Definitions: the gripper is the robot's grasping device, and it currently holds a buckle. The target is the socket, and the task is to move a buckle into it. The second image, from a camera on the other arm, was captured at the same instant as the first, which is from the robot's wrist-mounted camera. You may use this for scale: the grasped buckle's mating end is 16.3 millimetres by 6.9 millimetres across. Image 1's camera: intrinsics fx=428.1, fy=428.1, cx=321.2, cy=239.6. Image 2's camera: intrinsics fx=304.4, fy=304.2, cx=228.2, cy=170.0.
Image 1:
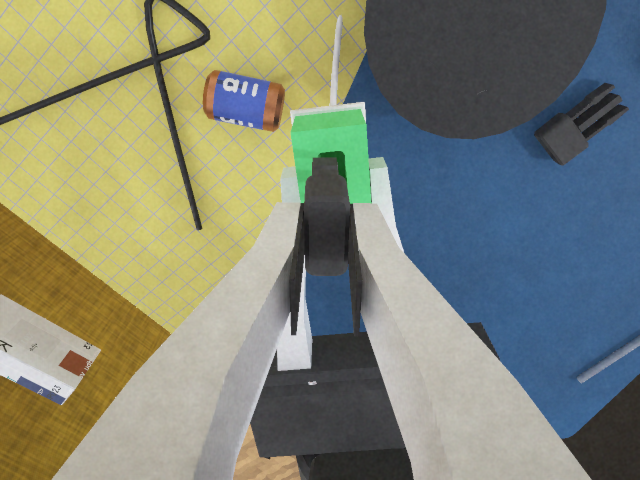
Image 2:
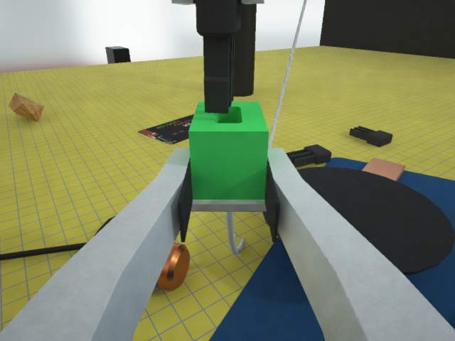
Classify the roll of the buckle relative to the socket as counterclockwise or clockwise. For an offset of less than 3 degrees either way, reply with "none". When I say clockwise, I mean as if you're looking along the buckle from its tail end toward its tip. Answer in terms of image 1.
clockwise
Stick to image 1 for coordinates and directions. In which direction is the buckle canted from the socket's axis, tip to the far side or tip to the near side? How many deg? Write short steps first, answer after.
Tip at (324, 181)
30 mm back along its center line: (326, 229)
If it were straight, that would be at (324, 227)
The difference has a component of 2.5 px to the far side
At about 3.9 px/mm, that's 2.5 / 3.9 = 0.6 mm
Its tail end leans asin(0.6 / 30) = 1° that way, so its tip points to the near side
Final answer: near side, 1 degree
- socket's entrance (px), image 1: (333, 180)
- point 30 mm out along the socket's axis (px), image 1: (335, 224)
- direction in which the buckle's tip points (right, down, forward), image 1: [-0.01, -0.49, 0.87]
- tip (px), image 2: (220, 105)
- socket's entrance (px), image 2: (228, 114)
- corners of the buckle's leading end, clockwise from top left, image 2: (212, 98), (233, 99), (228, 113), (204, 112)
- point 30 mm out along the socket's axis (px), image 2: (228, 4)
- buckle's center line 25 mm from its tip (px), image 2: (220, 15)
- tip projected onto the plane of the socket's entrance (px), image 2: (220, 113)
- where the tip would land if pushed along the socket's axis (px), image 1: (324, 178)
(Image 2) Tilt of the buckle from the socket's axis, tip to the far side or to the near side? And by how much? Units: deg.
far side, 1 degree
